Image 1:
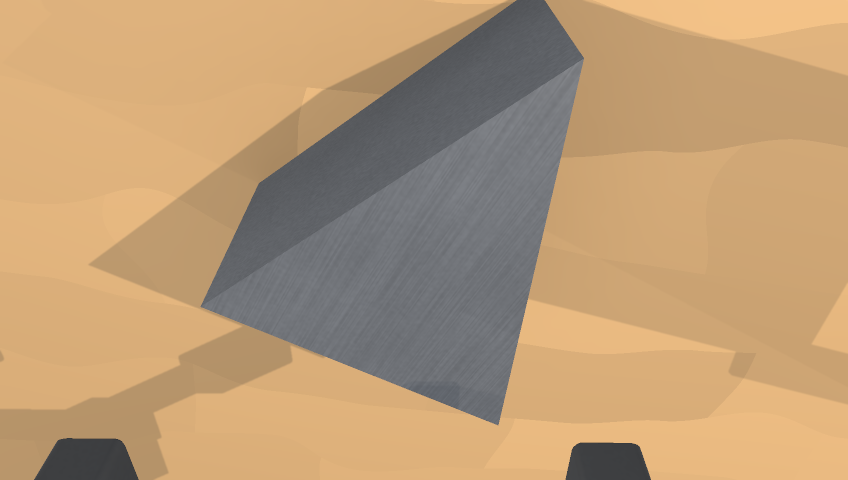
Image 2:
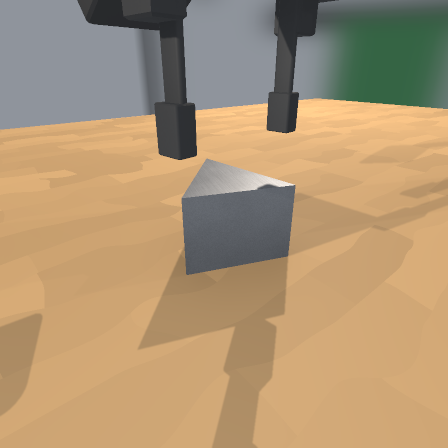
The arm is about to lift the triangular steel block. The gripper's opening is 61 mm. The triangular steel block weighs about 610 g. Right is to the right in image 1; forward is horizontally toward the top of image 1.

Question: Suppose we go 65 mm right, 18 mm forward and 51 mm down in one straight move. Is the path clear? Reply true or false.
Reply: false
